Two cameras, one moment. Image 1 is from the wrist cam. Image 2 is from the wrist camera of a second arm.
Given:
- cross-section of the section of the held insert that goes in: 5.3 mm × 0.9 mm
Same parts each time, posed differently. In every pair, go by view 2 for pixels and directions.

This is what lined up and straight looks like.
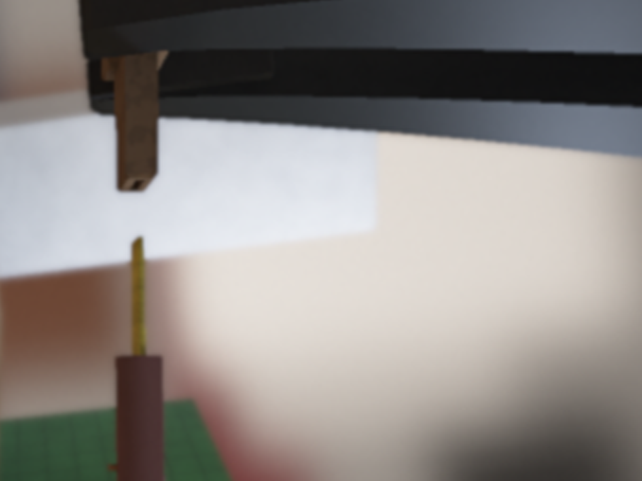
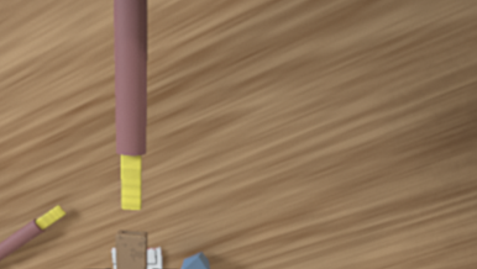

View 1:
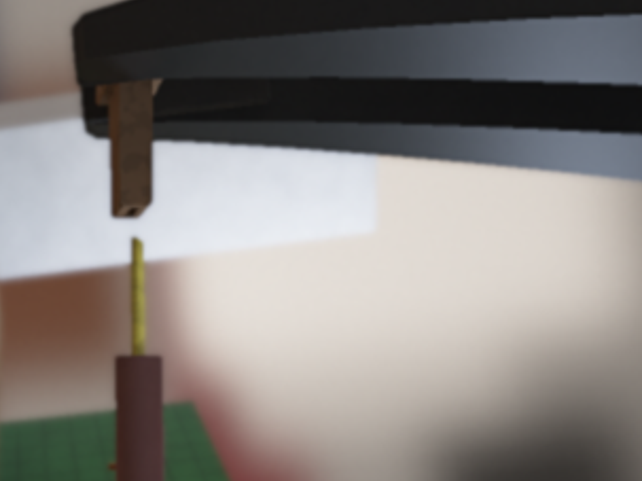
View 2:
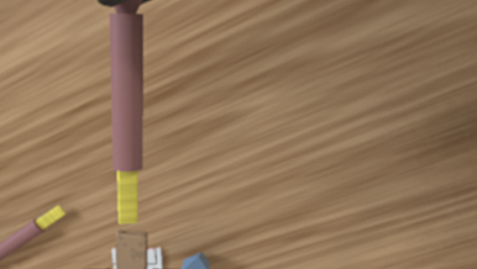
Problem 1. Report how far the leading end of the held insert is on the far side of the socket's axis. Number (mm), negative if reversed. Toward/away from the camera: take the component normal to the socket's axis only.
-1
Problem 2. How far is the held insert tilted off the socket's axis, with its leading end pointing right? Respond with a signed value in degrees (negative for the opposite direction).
0
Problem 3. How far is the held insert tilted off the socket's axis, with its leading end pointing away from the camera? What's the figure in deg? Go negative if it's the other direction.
0

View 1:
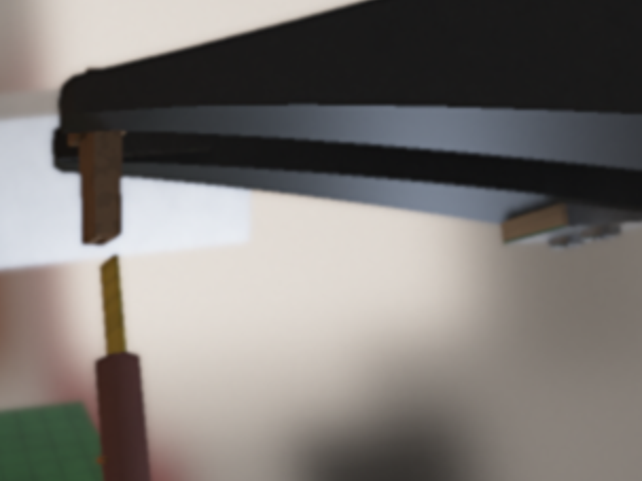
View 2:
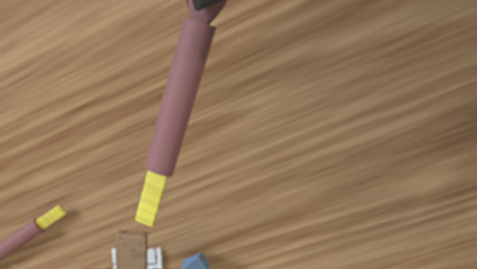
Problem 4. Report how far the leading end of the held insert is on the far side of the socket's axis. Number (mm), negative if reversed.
-1
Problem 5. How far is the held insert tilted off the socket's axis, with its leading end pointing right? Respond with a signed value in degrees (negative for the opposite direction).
-14
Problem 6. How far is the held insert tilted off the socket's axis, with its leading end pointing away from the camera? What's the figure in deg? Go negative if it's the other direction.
+2

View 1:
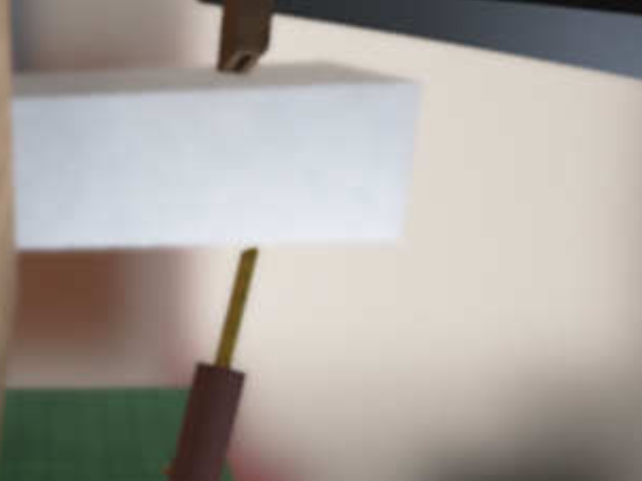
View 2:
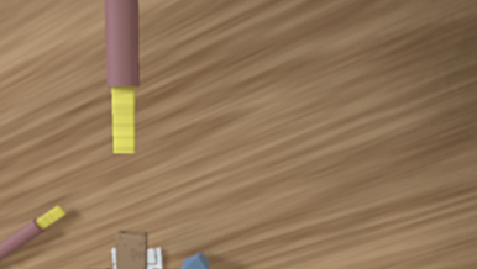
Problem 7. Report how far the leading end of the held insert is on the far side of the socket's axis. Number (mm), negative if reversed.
-3
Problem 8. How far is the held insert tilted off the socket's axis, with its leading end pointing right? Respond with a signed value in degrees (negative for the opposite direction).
+1
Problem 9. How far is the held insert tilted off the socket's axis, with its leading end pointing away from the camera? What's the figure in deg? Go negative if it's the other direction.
-8

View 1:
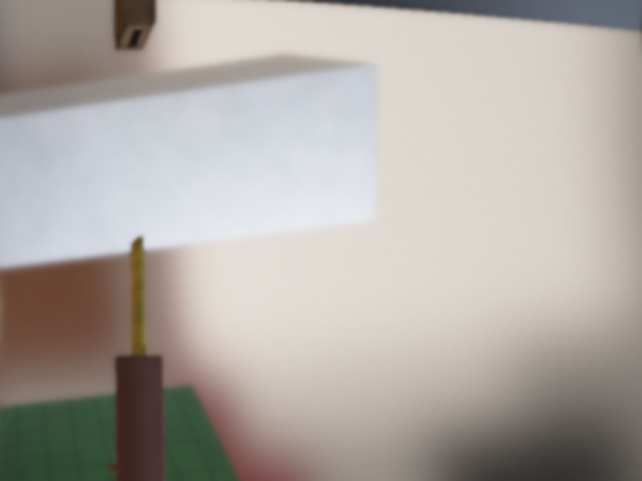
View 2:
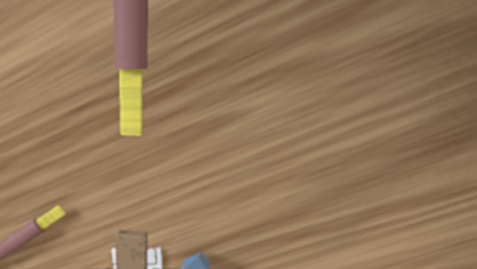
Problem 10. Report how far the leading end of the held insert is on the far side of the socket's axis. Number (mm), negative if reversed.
0
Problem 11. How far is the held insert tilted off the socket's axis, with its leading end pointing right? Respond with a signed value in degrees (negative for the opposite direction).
0
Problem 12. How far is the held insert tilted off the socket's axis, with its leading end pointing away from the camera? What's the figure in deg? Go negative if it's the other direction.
0
